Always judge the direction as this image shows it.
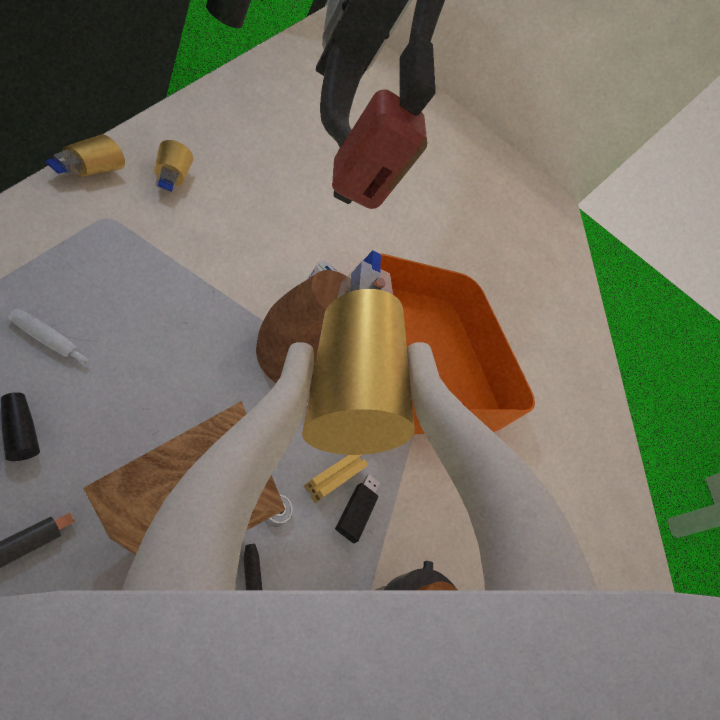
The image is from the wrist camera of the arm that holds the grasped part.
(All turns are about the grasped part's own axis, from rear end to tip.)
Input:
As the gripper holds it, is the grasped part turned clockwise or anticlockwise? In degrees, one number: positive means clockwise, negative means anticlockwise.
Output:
32
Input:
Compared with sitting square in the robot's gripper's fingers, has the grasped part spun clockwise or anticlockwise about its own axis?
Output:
Clockwise
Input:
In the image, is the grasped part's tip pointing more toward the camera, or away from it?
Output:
Away
